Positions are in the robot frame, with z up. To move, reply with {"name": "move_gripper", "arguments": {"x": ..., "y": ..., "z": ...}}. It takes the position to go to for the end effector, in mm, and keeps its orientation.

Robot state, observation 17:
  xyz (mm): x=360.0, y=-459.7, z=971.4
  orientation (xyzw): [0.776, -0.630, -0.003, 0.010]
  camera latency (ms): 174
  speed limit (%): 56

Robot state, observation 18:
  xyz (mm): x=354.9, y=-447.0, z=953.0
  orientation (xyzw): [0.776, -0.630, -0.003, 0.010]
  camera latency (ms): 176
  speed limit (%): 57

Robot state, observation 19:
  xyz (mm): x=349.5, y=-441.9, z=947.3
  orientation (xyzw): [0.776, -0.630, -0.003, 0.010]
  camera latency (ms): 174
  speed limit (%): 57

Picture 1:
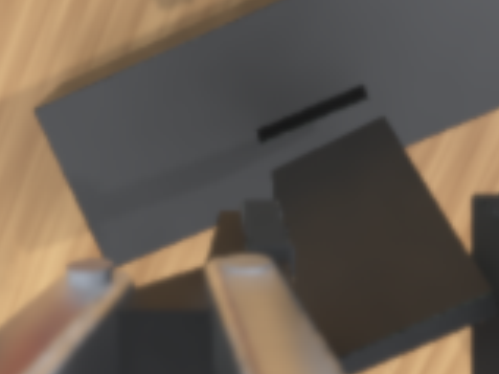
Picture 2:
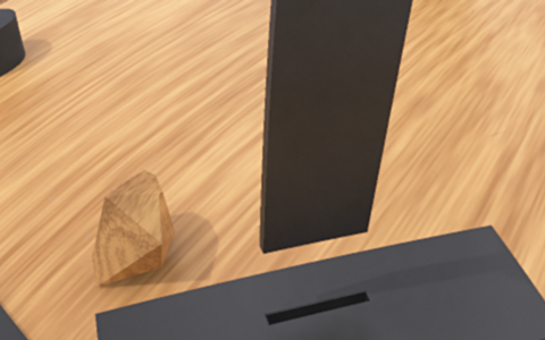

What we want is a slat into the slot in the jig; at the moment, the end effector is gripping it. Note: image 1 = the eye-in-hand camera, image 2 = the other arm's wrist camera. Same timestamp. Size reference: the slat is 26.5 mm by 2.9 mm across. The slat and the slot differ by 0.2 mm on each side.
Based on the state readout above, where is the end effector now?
x=349.5, y=-441.9, z=947.3
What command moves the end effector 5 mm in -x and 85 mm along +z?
{"name": "move_gripper", "arguments": {"x": 344.5, "y": -441.9, "z": 1032.3}}
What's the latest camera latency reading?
174 ms
